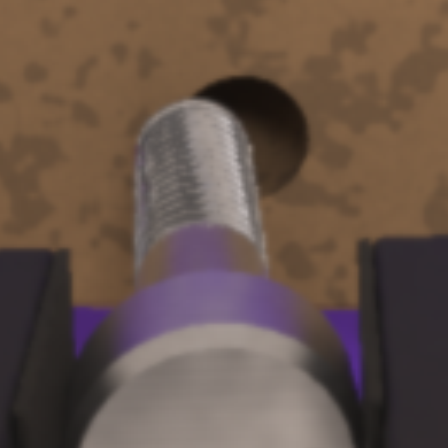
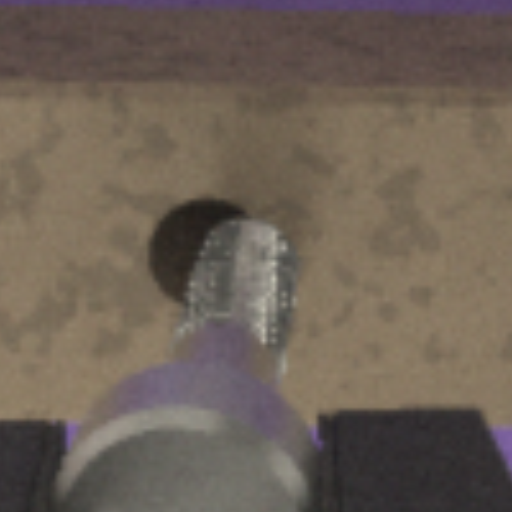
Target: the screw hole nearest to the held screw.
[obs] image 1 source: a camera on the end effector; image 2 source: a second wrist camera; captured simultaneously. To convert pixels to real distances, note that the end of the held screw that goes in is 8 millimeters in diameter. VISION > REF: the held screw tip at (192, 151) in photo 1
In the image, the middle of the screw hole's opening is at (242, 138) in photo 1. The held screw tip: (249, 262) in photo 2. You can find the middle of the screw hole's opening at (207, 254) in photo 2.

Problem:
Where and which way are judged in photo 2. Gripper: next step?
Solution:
Swing the held screw's rear end 5° right, pivoting on its tip. Move the held screw 3.4 mm left. Then guide it straight in.
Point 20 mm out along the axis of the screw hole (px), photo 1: (231, 286)
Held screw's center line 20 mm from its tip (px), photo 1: (203, 298)
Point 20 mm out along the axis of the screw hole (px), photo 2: (195, 372)
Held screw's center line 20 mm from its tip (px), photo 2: (218, 388)
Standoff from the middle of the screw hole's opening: 1.9 mm
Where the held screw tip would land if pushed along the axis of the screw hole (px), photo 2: (250, 253)
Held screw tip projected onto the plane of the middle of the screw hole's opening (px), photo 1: (193, 139)
